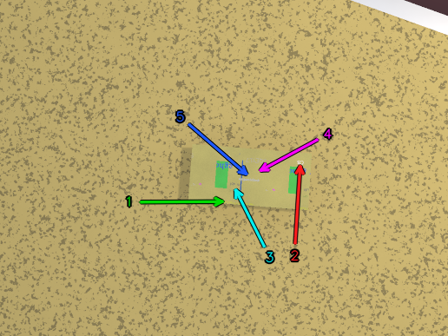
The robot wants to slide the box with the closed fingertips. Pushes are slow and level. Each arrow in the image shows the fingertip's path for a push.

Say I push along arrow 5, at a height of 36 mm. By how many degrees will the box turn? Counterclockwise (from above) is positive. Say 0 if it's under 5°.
18
